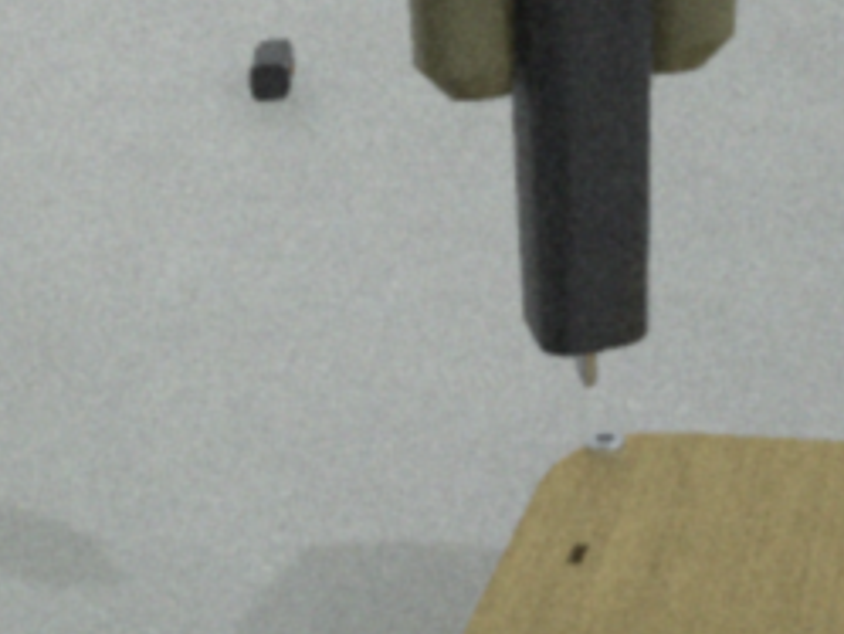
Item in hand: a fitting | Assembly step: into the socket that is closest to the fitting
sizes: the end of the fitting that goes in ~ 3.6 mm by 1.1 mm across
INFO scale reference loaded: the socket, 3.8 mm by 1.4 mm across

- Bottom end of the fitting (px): (586,379)
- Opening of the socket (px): (577,553)
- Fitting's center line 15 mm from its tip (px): (581,204)
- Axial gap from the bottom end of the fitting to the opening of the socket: 17 mm
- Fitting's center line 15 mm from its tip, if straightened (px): (584,199)
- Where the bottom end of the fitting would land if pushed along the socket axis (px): (587,548)
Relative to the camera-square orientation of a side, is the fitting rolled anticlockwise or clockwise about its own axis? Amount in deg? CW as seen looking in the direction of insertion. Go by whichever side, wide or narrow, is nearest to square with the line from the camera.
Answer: Can't tell exactly from this view: somewhere between 0° and 37° anticlockwise. A closer look or another angle would help.
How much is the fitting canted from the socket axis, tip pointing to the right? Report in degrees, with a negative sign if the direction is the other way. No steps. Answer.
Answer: 1
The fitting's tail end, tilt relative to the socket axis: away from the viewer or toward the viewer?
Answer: Toward
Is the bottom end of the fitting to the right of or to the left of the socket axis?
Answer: Right
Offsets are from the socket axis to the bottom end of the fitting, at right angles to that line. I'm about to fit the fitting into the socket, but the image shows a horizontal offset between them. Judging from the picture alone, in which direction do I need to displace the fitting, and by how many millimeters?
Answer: Left, 1 mm.
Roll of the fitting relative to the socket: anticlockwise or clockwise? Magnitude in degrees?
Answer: Unclear from this view: somewhere between 3° anticlockwise and 41° anticlockwise. I'd look again from closer, or from another side.
